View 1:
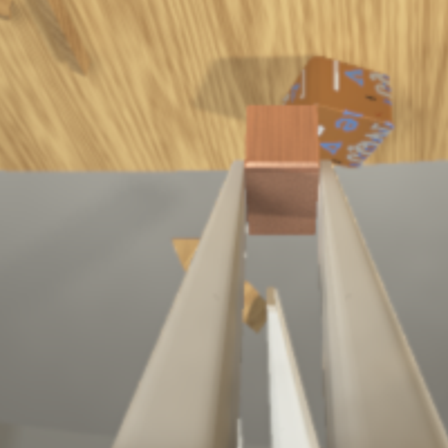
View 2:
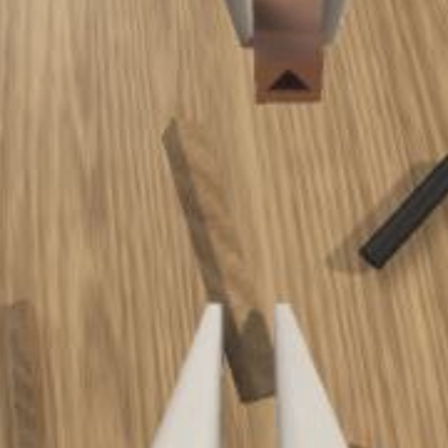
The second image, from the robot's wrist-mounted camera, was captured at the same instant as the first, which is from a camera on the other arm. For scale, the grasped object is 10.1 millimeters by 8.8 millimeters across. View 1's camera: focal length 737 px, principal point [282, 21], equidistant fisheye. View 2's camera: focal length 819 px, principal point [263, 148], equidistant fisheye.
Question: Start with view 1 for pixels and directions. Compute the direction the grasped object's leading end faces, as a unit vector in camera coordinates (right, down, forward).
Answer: [-0.28, -0.62, -0.73]
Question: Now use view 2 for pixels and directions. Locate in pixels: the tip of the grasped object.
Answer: [178, 123]
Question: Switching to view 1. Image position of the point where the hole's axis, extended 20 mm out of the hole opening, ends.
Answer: [282, 245]
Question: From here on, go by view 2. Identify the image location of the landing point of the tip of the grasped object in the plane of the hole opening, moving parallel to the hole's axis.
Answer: [180, 74]
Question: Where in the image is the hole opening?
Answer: [288, 83]
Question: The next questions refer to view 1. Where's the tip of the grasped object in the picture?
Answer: [186, 248]
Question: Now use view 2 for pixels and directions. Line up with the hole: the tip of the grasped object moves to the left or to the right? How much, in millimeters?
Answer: right, 25.4 mm
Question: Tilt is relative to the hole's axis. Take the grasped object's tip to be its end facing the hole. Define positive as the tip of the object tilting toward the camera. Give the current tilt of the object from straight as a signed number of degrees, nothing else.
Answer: 7
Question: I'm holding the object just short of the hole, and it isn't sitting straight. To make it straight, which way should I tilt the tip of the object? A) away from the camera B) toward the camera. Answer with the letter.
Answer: A
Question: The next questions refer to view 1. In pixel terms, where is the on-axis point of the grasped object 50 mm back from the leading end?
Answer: [246, 305]
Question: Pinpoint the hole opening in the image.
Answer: [282, 205]
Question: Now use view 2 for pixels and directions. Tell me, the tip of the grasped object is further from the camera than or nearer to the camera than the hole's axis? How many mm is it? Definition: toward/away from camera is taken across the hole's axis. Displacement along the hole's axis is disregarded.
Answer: nearer, 3.9 mm
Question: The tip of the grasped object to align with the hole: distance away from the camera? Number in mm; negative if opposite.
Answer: 3.9
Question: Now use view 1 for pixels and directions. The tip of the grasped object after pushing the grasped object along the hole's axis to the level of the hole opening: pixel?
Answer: [180, 221]
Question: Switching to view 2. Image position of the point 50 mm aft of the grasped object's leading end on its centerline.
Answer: [243, 335]
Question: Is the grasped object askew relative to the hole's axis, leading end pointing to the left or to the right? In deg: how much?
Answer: left, 17 degrees
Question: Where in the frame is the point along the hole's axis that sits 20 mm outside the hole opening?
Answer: [291, 158]
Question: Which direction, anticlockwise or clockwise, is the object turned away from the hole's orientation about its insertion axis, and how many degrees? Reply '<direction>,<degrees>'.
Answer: anticlockwise,6
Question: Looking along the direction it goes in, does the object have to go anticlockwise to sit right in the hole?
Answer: No
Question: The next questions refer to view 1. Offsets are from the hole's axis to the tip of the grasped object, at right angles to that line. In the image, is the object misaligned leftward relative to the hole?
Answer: Yes
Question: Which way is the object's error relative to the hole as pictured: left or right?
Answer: Left
